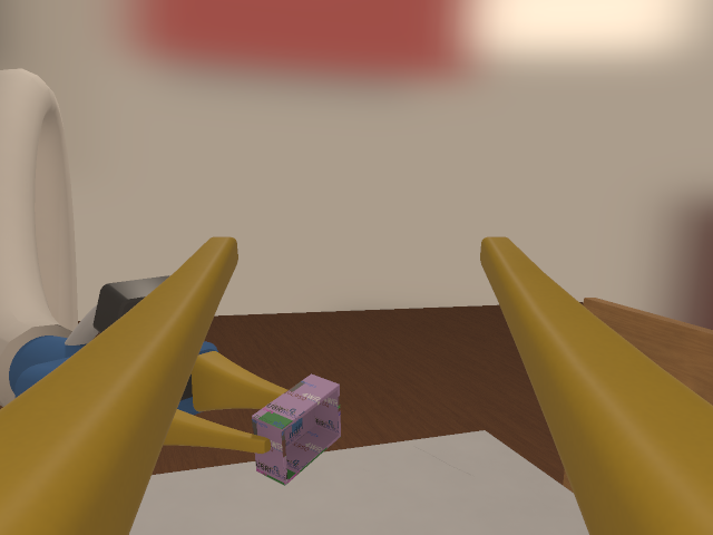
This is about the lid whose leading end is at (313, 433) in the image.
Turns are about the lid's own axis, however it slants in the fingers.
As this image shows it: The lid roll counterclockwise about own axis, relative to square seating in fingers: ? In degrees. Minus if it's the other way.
12

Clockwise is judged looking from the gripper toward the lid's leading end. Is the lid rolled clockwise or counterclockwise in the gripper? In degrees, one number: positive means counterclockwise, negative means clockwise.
-12
